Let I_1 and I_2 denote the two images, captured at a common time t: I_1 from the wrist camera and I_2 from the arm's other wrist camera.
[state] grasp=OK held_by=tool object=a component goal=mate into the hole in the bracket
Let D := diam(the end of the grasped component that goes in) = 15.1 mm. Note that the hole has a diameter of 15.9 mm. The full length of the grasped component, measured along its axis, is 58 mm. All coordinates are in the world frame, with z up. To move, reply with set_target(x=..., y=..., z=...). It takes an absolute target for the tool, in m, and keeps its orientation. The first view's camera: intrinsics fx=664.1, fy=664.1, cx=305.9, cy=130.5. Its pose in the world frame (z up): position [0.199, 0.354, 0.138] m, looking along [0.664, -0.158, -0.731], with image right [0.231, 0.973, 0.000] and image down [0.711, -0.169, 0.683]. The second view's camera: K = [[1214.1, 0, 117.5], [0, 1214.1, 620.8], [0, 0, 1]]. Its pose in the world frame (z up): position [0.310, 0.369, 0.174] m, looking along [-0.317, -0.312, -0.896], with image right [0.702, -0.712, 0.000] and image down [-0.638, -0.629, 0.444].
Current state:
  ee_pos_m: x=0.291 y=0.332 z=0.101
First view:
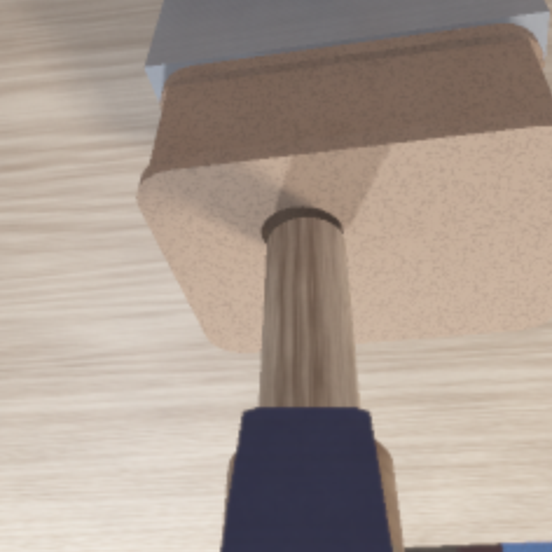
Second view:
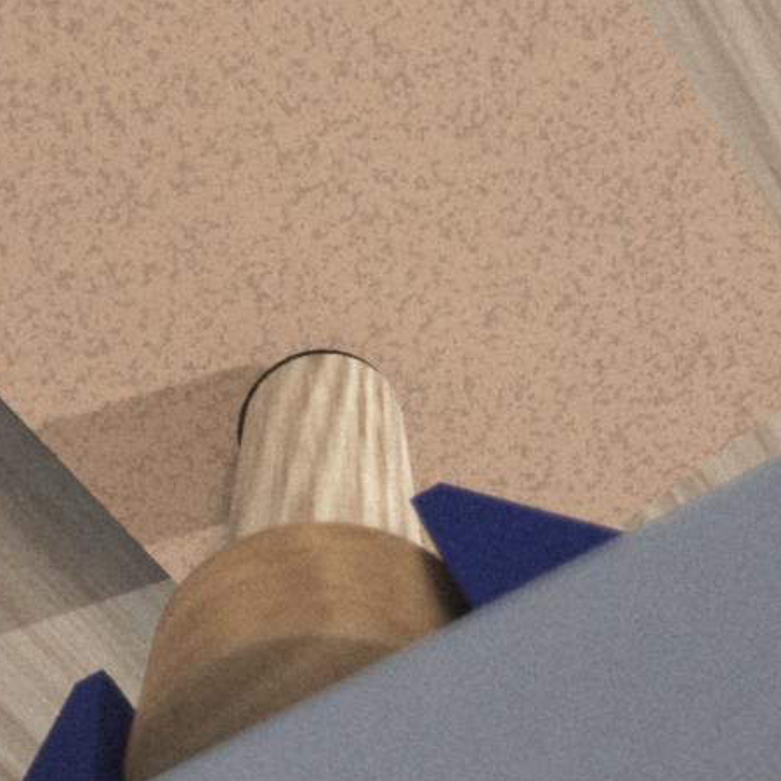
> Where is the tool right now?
x=0.291 y=0.332 z=0.101
